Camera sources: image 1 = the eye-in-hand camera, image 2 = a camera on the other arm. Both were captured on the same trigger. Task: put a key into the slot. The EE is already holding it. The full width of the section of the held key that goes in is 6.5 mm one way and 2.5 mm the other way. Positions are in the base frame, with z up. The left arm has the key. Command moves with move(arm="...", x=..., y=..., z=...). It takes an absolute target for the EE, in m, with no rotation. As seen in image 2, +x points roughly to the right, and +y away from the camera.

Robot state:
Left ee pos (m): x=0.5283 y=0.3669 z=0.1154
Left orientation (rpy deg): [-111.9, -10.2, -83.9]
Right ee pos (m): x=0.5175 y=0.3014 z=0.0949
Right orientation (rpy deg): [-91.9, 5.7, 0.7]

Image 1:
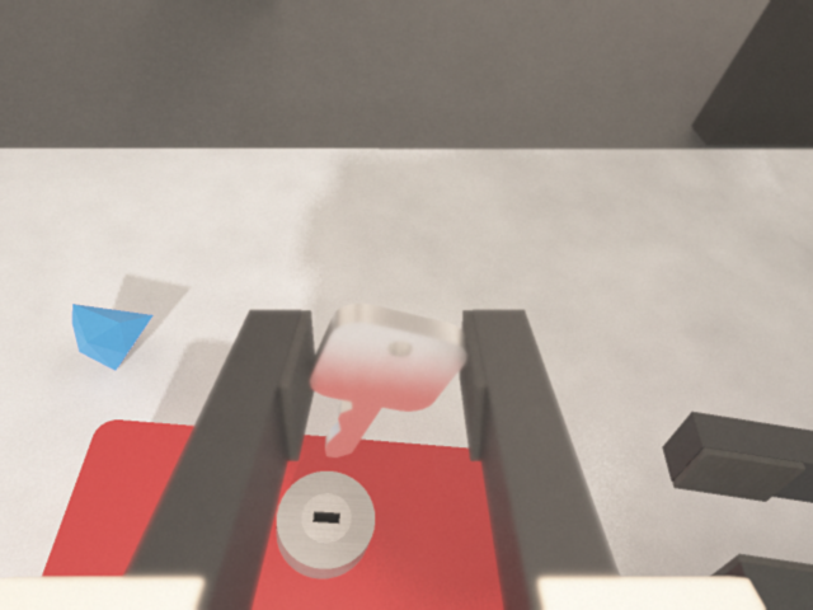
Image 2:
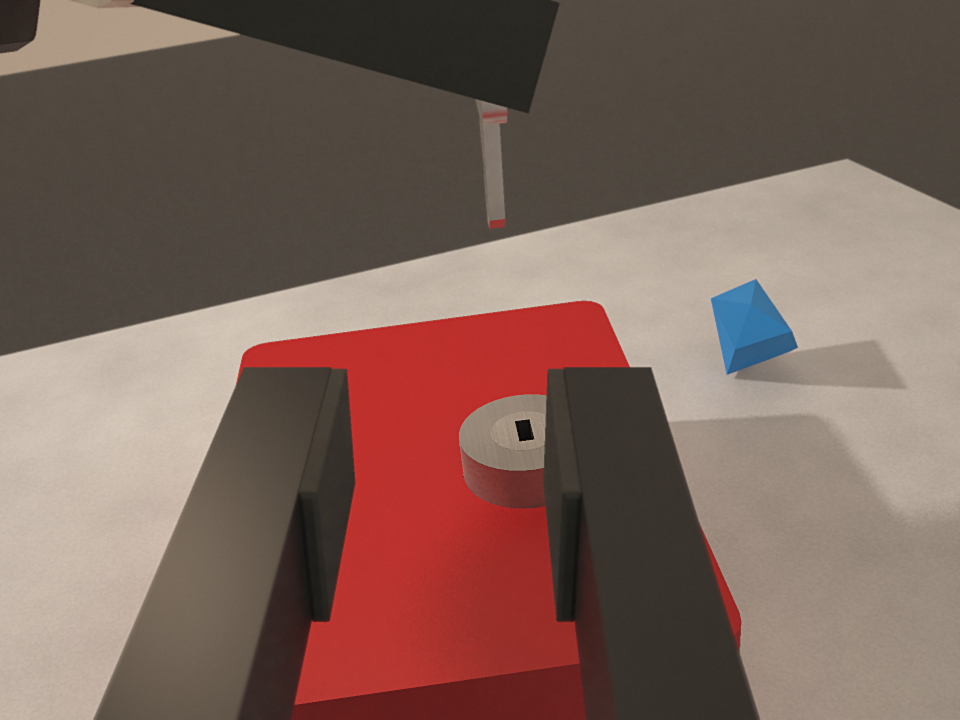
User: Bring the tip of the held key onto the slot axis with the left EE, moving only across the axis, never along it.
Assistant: move(arm="left", x=0.5299, y=0.3651, z=0.1154)
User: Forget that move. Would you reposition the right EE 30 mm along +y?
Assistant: move(arm="right", x=0.5175, y=0.3314, z=0.0949)
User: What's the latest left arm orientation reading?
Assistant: [-111.9, -10.2, -83.9]
